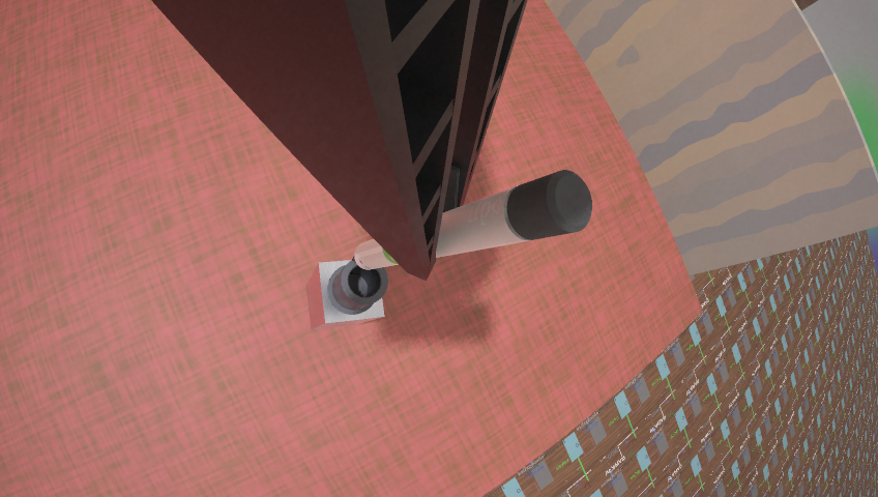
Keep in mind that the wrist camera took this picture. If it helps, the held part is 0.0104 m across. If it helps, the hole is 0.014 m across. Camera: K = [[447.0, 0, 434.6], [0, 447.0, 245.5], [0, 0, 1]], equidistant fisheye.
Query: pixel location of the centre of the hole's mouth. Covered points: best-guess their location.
(364, 280)
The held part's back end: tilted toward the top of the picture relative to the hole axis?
no
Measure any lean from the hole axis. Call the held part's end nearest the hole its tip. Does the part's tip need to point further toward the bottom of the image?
Yes
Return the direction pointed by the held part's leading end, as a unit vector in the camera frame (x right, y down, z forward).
[-0.44, 0.10, 0.89]
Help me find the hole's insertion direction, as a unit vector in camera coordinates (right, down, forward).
[-0.35, 0.22, 0.91]
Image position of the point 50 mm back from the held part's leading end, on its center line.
(396, 247)
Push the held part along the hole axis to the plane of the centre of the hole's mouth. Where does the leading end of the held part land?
(351, 261)
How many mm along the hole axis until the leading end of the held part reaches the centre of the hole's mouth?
Can't tell exactly when looking along the axis: probably 0 to 10 mm. A side view would help.
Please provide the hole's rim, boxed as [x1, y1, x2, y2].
[348, 264, 380, 296]
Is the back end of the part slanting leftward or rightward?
It slants rightward.
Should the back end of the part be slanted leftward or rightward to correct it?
It should be slanted leftward.
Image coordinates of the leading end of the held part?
(353, 259)
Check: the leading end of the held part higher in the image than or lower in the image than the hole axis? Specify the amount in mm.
higher, 7.9 mm
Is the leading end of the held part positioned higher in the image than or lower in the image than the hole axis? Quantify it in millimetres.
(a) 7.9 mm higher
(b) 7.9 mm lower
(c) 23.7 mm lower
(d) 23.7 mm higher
a
